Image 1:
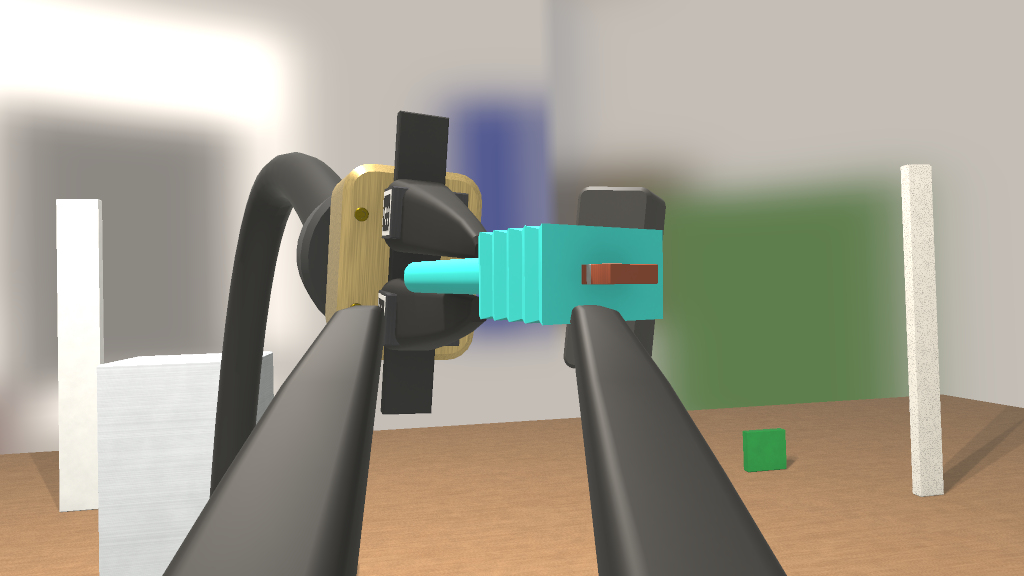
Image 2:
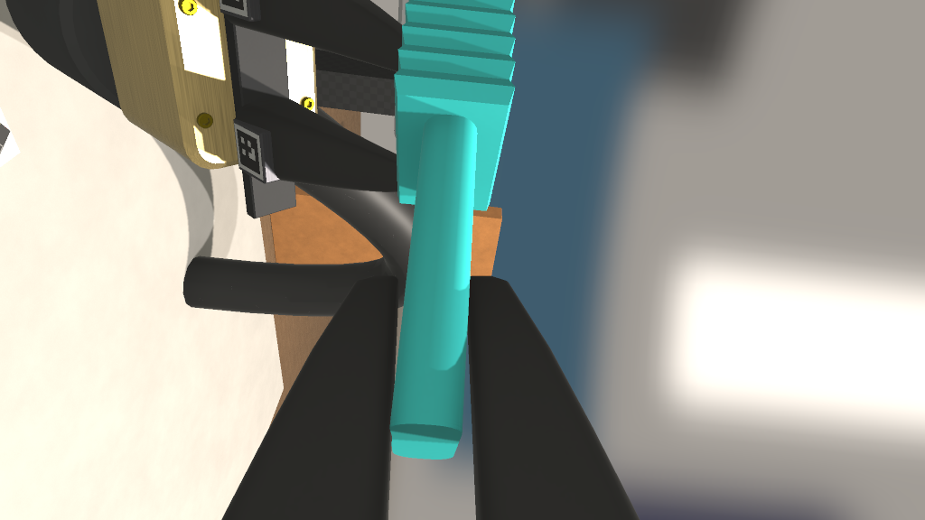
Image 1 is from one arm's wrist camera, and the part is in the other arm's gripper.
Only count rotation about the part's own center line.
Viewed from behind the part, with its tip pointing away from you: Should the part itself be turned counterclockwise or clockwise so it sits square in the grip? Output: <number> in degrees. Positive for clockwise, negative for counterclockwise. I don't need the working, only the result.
-2
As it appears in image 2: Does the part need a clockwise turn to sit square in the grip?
no
